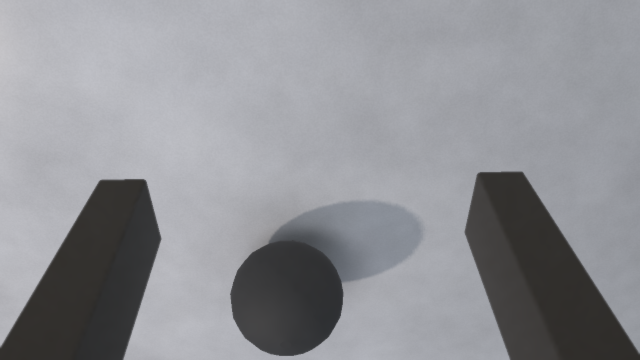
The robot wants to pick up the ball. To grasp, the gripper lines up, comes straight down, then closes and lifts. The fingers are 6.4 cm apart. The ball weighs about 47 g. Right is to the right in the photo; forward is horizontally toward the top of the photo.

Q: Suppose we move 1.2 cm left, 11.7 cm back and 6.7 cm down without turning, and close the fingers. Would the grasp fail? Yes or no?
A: Yes

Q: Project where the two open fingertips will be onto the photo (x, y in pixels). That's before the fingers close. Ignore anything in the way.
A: [211, 314] and [357, 311]
